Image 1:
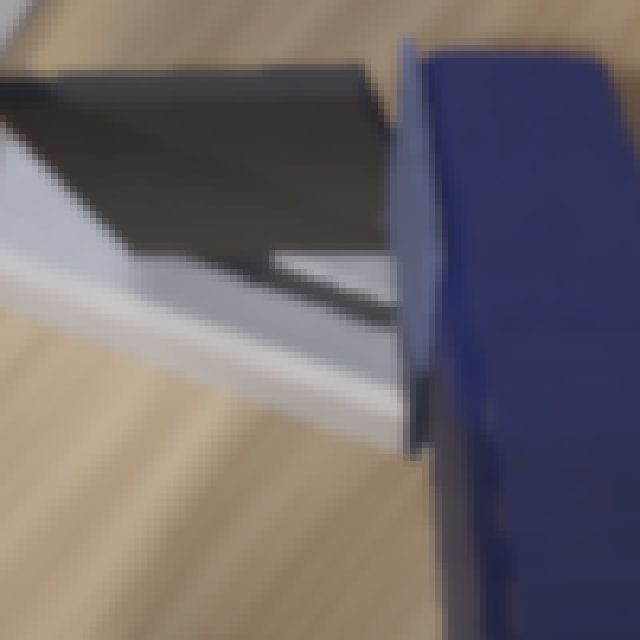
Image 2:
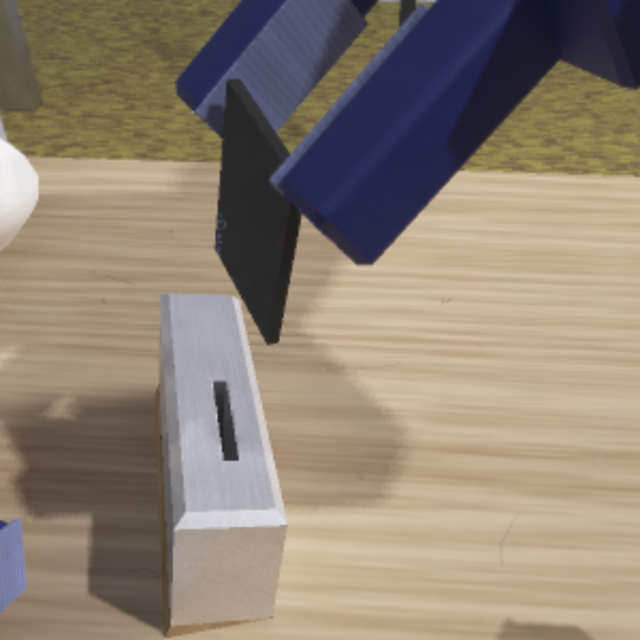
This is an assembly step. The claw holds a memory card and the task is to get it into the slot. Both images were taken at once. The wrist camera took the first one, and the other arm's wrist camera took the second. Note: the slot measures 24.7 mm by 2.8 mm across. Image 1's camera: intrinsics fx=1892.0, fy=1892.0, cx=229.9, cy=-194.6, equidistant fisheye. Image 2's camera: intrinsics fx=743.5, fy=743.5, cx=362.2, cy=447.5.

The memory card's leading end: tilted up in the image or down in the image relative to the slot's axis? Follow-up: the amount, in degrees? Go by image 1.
6° down
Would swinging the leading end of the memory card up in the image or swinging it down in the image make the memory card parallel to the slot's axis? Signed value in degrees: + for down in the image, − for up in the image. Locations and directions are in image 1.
-6
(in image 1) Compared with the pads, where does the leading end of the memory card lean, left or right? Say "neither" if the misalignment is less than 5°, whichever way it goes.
right
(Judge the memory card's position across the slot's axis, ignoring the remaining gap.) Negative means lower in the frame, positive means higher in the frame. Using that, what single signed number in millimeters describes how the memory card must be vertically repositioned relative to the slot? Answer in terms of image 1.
+3 mm
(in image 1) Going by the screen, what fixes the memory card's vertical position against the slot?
Bring it higher
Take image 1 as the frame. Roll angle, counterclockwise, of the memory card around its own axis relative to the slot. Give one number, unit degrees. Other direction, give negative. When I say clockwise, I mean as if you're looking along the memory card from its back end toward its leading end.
17
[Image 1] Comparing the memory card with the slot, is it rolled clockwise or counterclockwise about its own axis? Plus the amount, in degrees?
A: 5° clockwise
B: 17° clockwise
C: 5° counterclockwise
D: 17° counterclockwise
D
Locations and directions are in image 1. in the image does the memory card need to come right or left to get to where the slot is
left
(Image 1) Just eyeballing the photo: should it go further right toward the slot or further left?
It should go further left.
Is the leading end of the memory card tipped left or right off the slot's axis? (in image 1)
right
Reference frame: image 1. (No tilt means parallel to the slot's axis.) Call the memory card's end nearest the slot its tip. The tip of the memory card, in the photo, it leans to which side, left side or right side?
right
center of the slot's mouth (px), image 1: [262, 271]
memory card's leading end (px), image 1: [285, 245]
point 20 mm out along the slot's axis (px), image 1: [265, 222]
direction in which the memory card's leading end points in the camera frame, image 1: [0.25, 0.51, 0.83]
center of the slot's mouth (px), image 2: [225, 416]
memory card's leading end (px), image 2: [245, 294]
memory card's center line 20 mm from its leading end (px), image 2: [257, 198]
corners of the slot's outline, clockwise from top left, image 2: [212, 379], [226, 379], [239, 458], [223, 459]
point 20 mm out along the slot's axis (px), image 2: [232, 325]
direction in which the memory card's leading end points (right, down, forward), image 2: [-0.21, 0.57, 0.80]
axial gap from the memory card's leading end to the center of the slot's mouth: 25 mm
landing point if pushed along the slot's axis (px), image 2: [235, 409]
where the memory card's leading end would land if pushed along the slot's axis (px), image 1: [279, 302]
